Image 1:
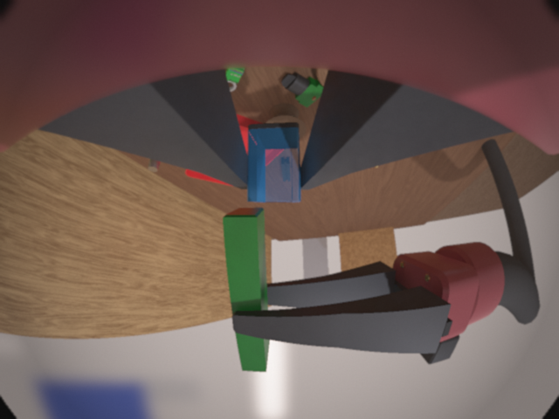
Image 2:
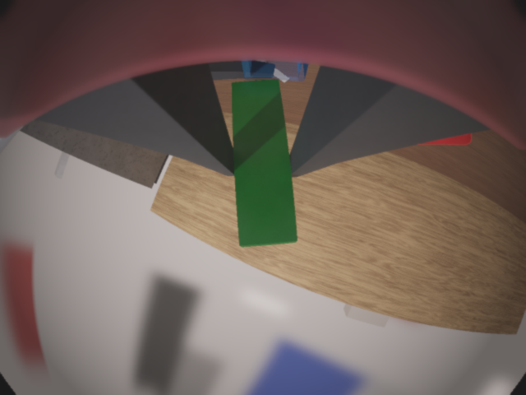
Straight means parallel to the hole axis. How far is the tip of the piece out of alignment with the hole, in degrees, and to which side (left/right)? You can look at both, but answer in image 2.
6 degrees, left
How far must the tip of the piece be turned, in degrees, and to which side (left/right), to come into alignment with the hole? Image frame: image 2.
6 degrees, right
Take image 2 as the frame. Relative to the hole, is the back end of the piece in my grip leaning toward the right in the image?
Yes
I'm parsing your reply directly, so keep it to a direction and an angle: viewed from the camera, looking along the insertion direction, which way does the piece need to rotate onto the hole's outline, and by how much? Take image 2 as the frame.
counterclockwise 2°
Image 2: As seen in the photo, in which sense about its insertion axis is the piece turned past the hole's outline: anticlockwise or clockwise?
clockwise
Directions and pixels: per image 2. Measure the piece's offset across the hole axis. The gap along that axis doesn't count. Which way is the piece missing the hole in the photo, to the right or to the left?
It's missing it to the left.
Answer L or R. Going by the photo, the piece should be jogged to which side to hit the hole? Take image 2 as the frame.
R
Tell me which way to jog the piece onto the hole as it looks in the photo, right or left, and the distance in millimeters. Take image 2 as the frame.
Right, 14.1 millimeters
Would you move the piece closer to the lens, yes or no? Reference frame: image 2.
Yes
